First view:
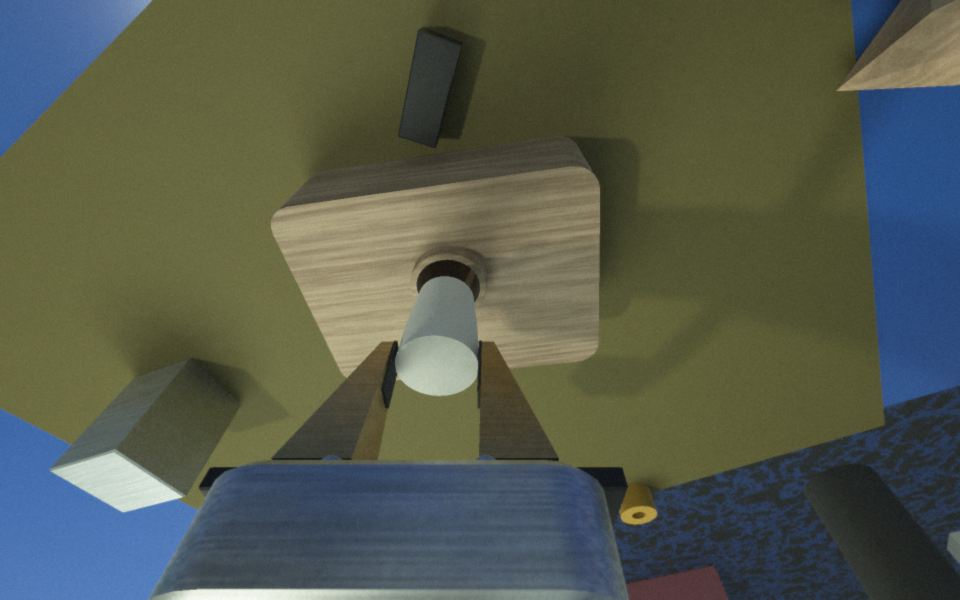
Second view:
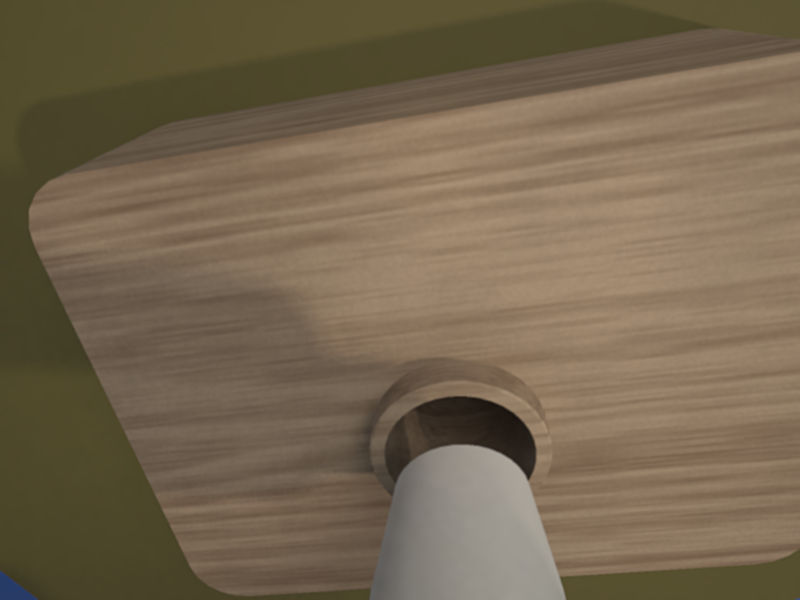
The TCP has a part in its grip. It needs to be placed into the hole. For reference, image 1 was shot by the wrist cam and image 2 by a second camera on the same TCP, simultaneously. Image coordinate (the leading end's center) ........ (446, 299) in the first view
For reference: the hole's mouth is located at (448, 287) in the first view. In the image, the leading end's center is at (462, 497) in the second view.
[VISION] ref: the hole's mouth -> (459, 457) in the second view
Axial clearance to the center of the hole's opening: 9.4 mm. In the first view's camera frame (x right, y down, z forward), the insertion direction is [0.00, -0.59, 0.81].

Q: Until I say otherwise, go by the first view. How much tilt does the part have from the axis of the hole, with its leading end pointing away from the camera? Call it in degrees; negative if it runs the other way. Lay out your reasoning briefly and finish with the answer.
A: If it were straight, the part would be seen about 36° from end-on
It's seen about 36° from end-on
Its rear end leans 36 - 36 = 0°
Final answer: 0
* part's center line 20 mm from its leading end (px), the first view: (442, 330)
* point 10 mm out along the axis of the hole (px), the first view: (446, 300)
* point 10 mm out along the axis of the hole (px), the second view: (461, 499)
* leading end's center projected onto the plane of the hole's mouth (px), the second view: (460, 458)
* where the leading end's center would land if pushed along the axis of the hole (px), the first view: (448, 286)
